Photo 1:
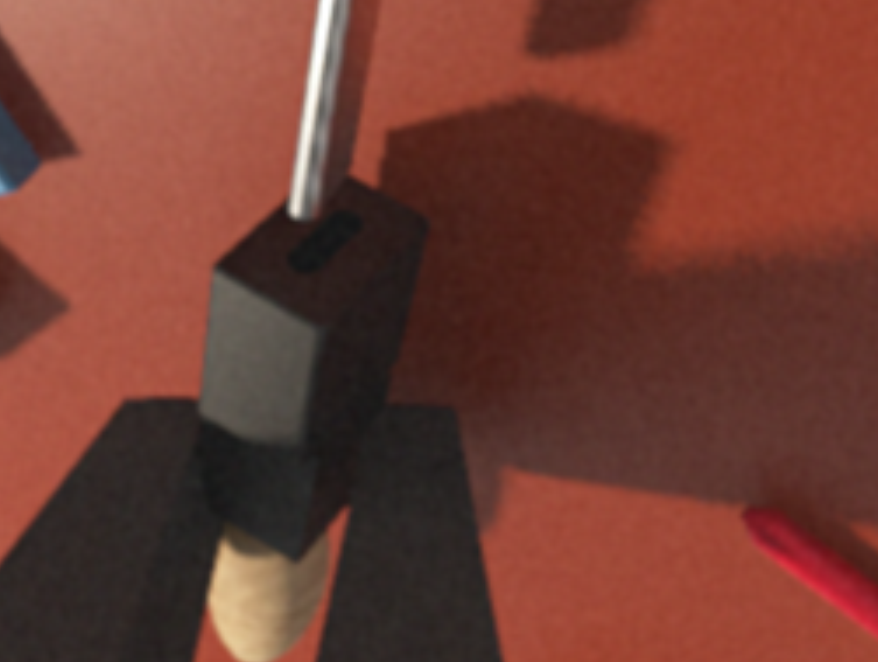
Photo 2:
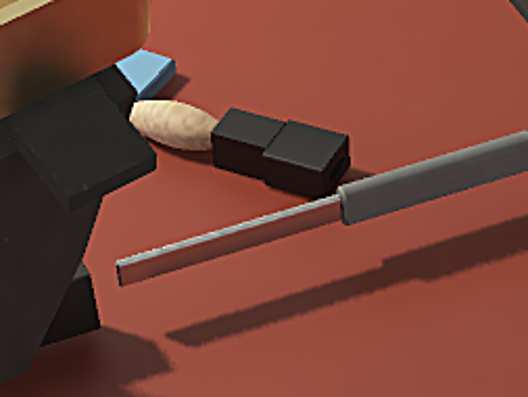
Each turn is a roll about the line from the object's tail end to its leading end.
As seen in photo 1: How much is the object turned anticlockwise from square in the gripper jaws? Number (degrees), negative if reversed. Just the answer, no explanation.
-26

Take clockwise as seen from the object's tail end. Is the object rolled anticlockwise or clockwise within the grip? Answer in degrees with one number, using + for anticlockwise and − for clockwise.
26
